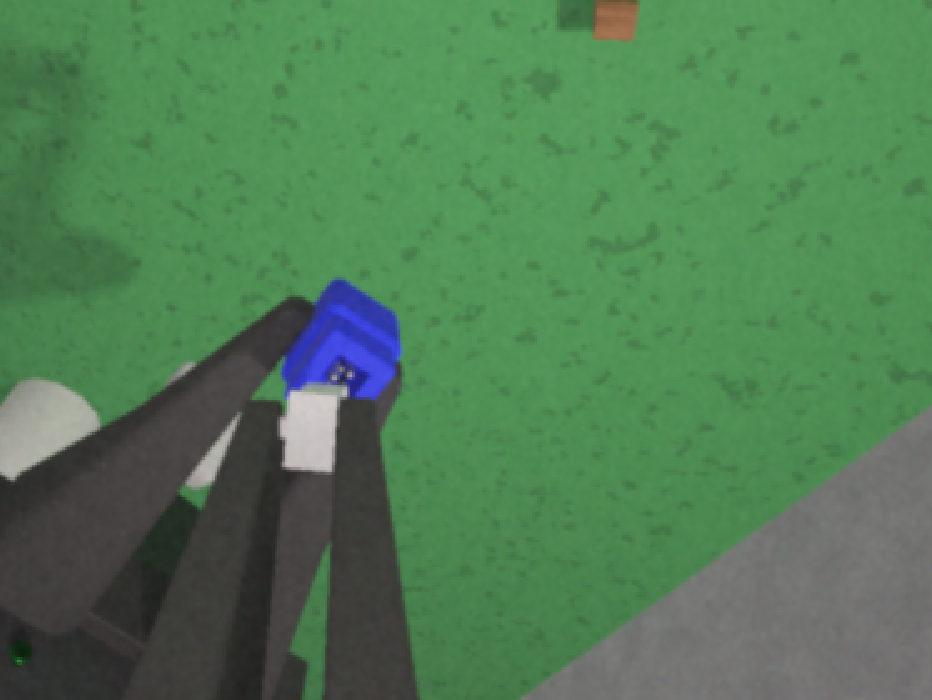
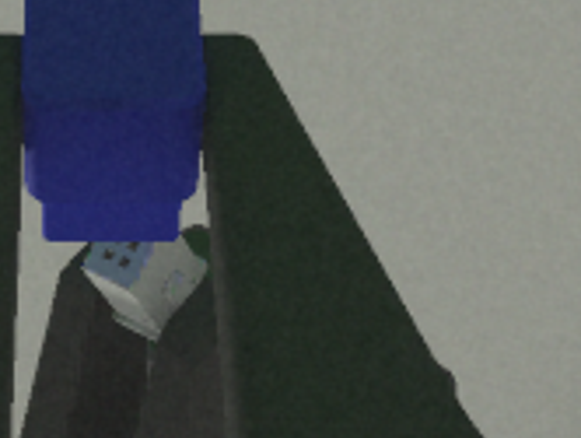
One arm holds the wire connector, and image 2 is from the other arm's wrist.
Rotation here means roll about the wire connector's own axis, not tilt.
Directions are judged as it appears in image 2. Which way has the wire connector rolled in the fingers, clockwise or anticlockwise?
anticlockwise
